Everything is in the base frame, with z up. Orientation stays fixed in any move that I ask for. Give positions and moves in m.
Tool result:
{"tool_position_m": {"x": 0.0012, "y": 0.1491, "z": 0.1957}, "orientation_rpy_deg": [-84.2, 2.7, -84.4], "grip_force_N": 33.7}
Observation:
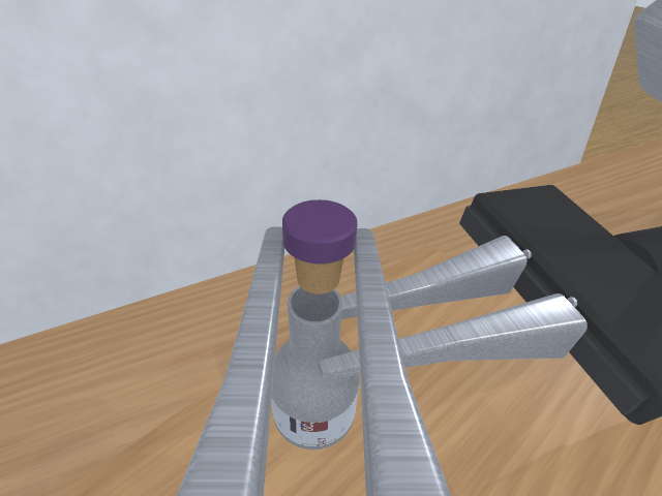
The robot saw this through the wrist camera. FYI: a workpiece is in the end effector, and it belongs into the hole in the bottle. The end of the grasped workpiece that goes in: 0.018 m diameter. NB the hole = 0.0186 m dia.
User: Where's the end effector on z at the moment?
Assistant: 0.1957 m

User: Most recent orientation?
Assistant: [-84.2, 2.7, -84.4]

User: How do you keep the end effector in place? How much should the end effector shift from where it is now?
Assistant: {"x": 0.0000, "y": 0.0000, "z": 0.0000}
